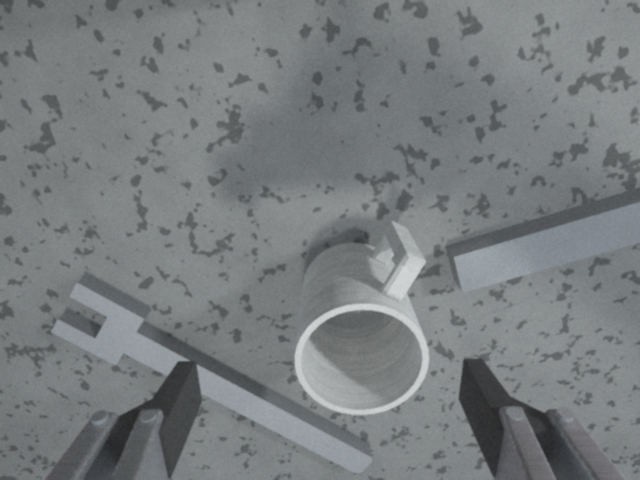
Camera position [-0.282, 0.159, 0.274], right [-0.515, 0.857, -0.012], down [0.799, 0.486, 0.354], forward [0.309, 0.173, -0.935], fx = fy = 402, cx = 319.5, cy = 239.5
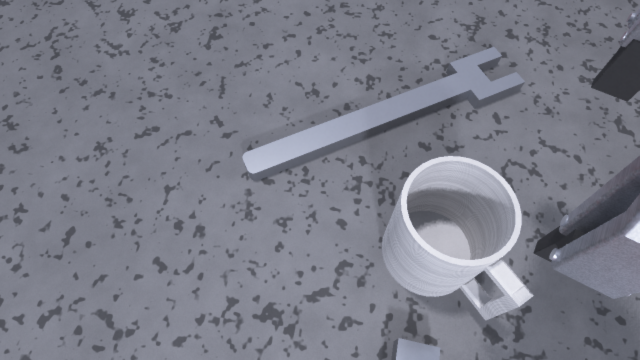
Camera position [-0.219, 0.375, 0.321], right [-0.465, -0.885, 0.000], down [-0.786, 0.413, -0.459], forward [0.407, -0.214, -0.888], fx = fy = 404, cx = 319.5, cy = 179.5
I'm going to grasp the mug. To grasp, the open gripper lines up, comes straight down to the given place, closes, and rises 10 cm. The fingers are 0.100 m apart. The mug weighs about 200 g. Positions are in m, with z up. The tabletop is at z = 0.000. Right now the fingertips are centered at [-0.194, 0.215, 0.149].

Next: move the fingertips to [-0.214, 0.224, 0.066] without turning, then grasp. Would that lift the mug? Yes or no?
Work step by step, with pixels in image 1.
Open fingertips: [272, 262] and [449, 260]
Their height above the table: 0.066 m
Way in: clear.
The fingers overlap it by 0.011 m from their tips.
Width at the pads: 0.014 m
Once gripped, the pads press on it head-on.
Weight: about 200 g
Center of mass: [359, 307], 0.051 m horizontally from the middle of where it's gripped
The pads can hold that.
Answer: Yes
